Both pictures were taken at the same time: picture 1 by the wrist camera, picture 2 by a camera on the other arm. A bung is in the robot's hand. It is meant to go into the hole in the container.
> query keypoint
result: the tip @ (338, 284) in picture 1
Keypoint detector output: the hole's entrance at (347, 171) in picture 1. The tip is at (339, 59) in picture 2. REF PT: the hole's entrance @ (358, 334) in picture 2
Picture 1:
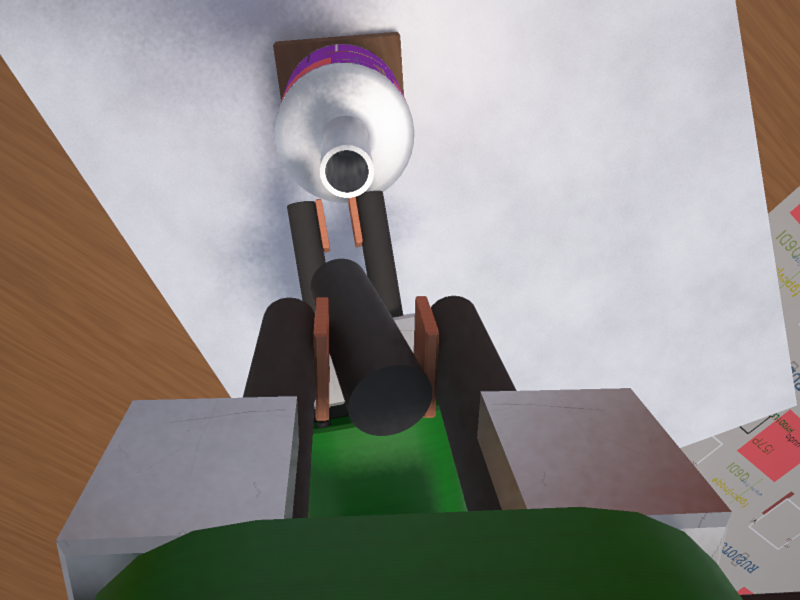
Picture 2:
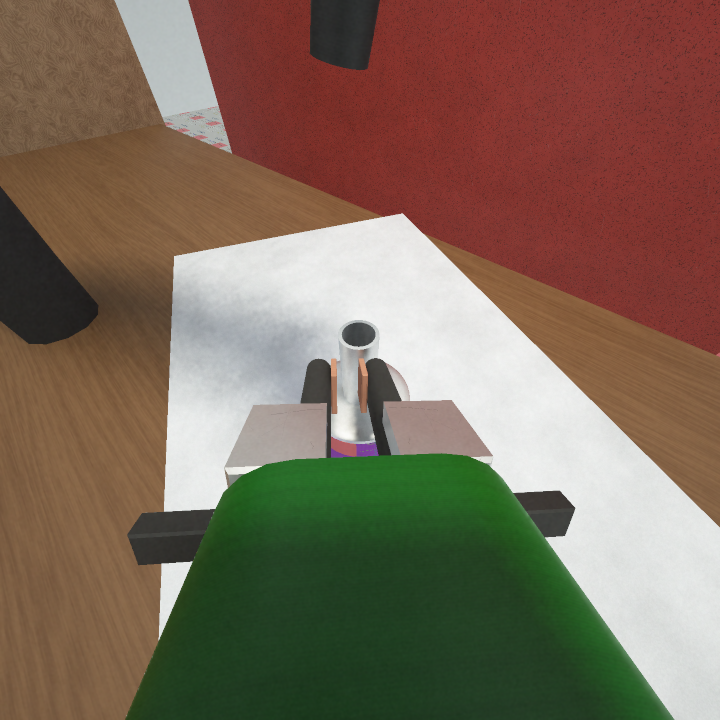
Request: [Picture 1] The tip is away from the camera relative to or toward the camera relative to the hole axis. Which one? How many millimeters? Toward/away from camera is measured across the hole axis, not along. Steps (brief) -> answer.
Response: Picture 1: tip at (338, 284), hole at (347, 171)
Picture 2: tip at (339, 59), hole at (358, 334)
Let g be the gap along the axis, d the offset away from picture 1's camera, and s the offset to the right in picture 1
s ≈ -3.3 mm
In picture 1 it looks 25.8 mm out along the axis: 0.29 g + 0.96 d + 0.02 s = 25.8
In picture 2 it looks 62.5 mm out along the axis: 0.7 g - 0.71 d - 0.05 s = 62.5
Solving: g = 89.1 mm, d = 0.0 mm
Answer: 0.0 mm
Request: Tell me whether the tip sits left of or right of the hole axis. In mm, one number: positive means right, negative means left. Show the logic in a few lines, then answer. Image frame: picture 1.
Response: Tip at (338, 284), hole at (347, 171)
Gap along the axis ≈ 89.2 mm
Pushed straight in, it lands at (337, 172)
Its miss has a component of 9.3 px left
Scale that way ≈ 2.85 px/mm
Offset = 9.3 / 2.85 = 3.3 mm
Answer: -3.3
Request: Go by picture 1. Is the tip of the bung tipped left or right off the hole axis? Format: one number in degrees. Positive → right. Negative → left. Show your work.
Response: Tip at (338, 284)
30 mm back along its center line: (370, 354)
If it were straight, that would be at (339, 352)
The difference has a component of 30.6 px right
At about 5.11 px/mm, that's 30.6 / 5.11 = 6.0 mm
Its tail end leans asin(6.0 / 30) = 12° that way, so its tip points left
Answer: -12
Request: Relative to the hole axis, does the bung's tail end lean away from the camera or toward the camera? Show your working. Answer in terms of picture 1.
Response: Tip at (338, 284)
30 mm back along its center line: (370, 354)
If it were straight, that would be at (339, 352)
The difference has a component of 5.1 px away from the camera
At about 4.33 px/mm, that's 5.1 / 4.33 = 1.2 mm
Its tail end leans asin(1.2 / 30) = 2° that way, so its tip points toward the camera
Answer: away
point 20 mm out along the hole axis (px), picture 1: (347, 189)
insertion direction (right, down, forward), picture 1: [-0.08, -0.46, 0.88]
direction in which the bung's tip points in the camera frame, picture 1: [-0.28, -0.48, 0.83]
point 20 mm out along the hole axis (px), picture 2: (358, 299)
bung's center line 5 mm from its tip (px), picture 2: (342, 28)
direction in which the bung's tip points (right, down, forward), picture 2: [-0.19, 0.59, 0.79]
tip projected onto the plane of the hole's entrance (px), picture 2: (351, 334)
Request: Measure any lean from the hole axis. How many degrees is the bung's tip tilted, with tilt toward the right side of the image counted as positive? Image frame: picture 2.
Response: -11°
